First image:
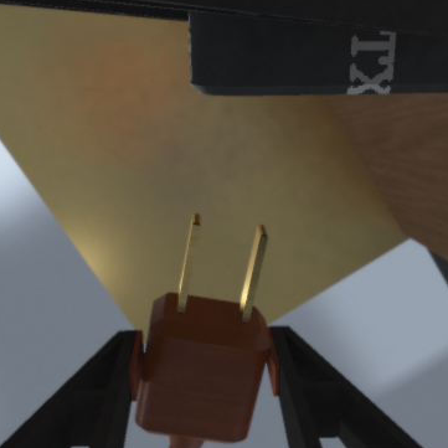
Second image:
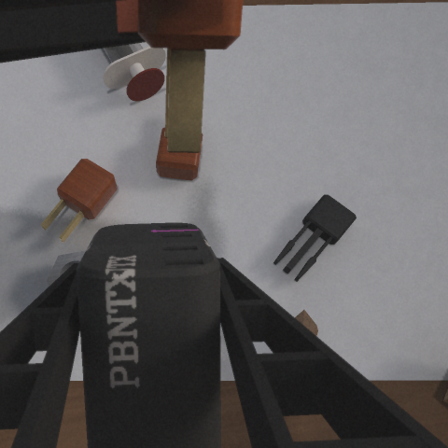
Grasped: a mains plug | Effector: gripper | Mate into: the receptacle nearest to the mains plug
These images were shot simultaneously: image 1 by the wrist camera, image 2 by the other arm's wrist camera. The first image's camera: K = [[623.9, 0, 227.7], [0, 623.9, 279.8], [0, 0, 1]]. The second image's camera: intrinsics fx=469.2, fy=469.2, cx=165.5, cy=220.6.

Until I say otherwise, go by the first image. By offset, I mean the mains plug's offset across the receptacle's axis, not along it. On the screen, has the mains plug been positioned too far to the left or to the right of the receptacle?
It has been positioned too far to the left.
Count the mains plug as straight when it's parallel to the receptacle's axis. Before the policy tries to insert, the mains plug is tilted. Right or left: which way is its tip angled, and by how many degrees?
Right, 12 degrees
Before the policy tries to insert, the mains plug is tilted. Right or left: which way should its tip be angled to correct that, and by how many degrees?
Left, 12 degrees
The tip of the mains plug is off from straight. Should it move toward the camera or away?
away
